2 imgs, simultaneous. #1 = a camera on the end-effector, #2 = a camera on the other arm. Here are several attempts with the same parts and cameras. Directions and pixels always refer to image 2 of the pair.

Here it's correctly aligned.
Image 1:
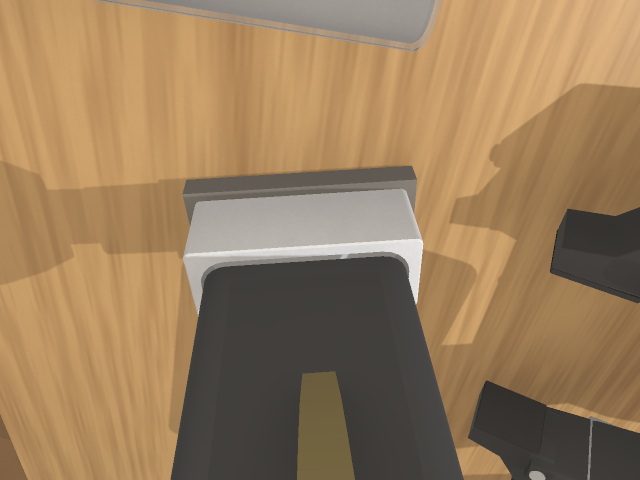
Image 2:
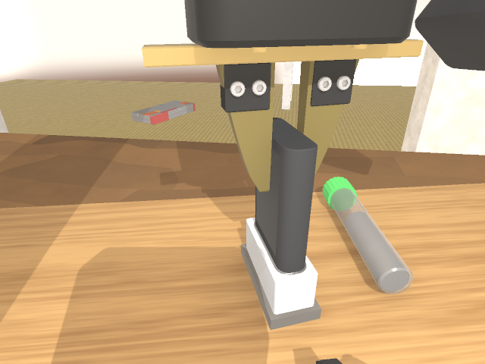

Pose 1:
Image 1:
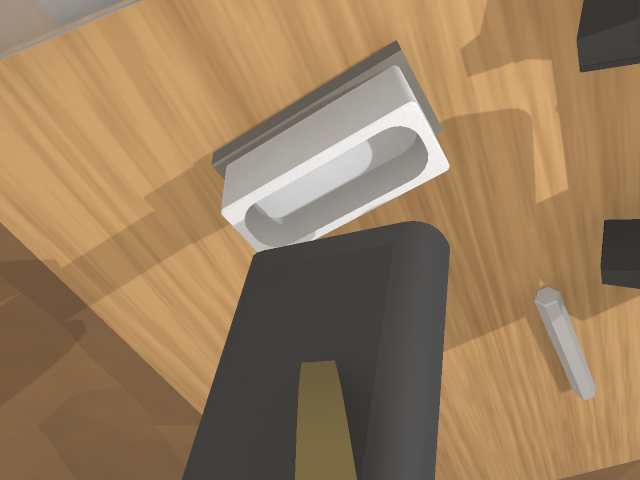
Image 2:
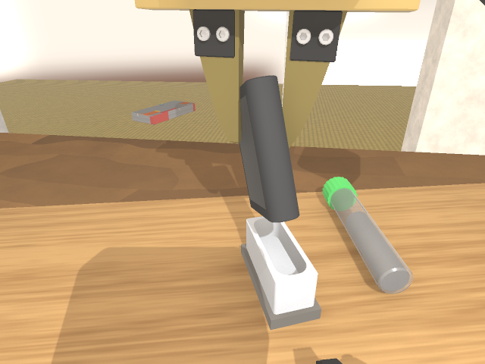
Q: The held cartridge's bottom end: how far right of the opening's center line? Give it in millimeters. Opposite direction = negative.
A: -3
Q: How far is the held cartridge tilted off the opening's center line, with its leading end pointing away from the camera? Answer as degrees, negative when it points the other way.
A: -18.0
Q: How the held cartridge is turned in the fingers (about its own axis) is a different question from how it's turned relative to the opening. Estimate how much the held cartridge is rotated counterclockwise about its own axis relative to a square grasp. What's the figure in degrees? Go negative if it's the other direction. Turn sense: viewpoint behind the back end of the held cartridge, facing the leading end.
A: 26.2
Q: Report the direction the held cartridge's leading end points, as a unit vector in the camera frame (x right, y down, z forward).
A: [0.18, 0.97, 0.13]
